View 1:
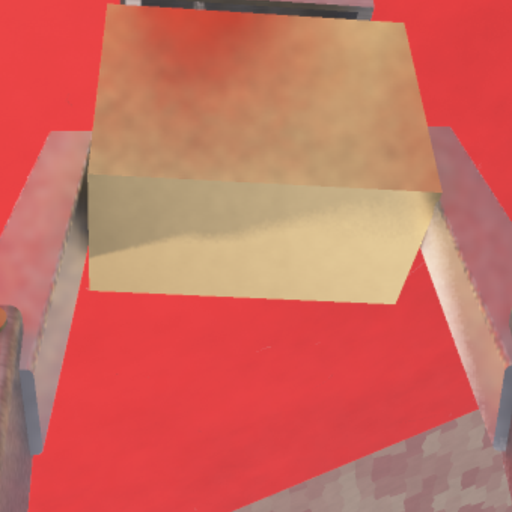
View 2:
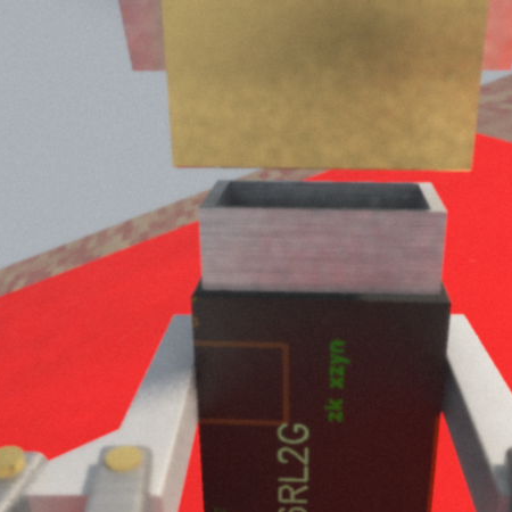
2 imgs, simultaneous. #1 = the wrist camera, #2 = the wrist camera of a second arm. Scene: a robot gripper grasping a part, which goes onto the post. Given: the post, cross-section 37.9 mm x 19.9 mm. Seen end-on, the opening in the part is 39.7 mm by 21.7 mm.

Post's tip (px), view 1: [244, 47]
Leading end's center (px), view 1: [247, 74]
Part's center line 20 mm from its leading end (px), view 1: [251, 174]
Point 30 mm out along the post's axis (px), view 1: [250, 195]
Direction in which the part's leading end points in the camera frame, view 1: [0.00, -0.72, 0.69]
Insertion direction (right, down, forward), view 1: [0.00, -0.73, 0.68]
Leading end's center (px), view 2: [322, 153]
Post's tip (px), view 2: [322, 194]
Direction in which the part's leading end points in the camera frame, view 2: [0.00, 0.92, 0.40]
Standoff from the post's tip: 6.9 mm
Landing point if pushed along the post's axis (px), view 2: [321, 195]
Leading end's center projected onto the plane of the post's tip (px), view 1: [245, 44]
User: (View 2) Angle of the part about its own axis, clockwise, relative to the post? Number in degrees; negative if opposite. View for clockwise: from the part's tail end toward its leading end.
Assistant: 0.0
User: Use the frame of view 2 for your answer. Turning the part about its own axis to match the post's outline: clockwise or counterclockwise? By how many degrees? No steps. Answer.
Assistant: 0.0 deg
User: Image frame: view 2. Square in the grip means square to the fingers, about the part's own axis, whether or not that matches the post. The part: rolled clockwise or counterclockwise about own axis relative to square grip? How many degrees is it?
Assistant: Clockwise, 5.8 deg
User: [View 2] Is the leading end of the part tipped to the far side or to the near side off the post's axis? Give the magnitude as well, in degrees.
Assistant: Far side, 0.4 deg
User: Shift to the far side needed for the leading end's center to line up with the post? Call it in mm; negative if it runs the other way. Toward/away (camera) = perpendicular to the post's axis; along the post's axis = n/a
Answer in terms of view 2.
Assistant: +0.6
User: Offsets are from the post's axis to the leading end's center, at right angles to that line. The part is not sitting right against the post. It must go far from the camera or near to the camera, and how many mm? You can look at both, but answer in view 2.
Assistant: Far from the camera, by 0.6 mm.
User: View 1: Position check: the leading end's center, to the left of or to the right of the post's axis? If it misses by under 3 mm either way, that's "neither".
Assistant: neither
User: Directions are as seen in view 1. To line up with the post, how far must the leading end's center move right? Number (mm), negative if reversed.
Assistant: -0.3
